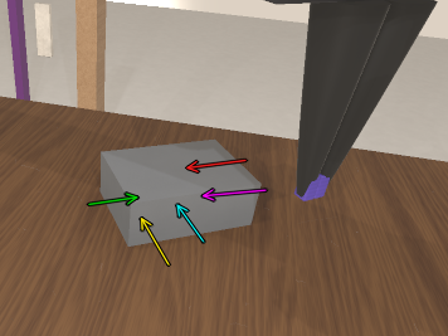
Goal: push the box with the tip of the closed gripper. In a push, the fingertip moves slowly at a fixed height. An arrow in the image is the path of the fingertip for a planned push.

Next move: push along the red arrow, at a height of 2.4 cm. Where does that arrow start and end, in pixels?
From [245, 160] to [187, 167]

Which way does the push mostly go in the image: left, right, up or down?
left

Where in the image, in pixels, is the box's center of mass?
[175, 188]

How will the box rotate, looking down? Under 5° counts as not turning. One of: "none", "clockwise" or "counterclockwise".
counterclockwise
